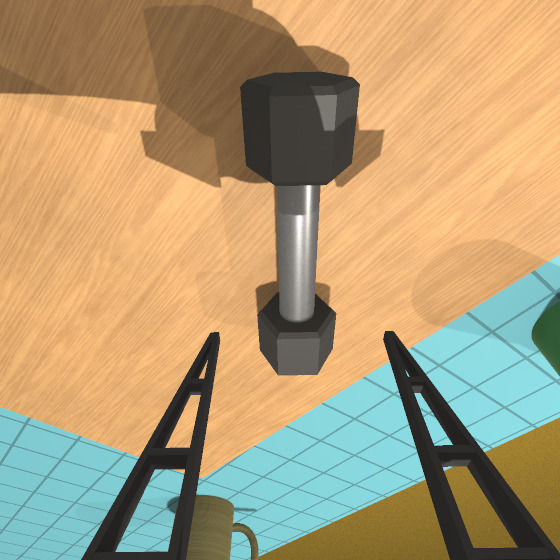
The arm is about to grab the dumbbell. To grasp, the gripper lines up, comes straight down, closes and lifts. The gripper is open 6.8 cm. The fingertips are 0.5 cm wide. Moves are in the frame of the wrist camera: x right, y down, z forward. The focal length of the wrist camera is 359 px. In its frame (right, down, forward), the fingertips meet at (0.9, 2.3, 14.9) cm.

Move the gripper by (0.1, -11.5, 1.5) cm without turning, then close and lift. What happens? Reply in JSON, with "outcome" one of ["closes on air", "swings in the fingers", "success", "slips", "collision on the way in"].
{"outcome": "slips"}
